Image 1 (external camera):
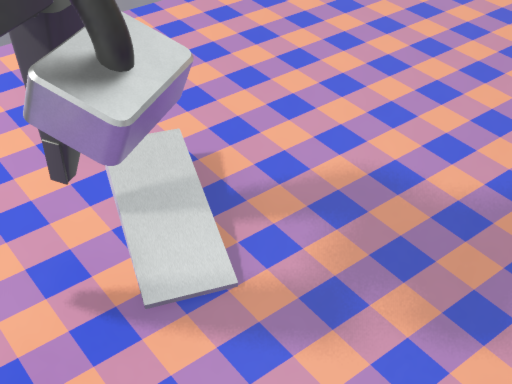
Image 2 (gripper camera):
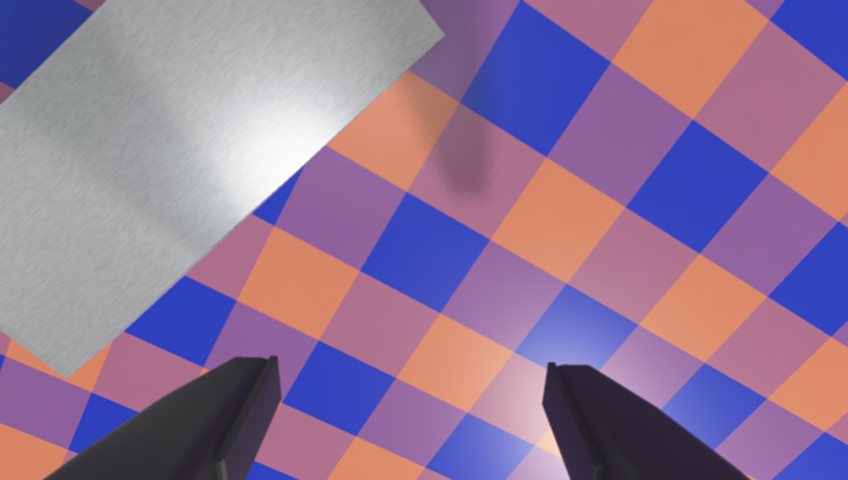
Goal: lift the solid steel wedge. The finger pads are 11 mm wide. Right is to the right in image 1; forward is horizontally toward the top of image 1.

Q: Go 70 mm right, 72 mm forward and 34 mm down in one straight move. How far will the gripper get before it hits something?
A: About 52 mm
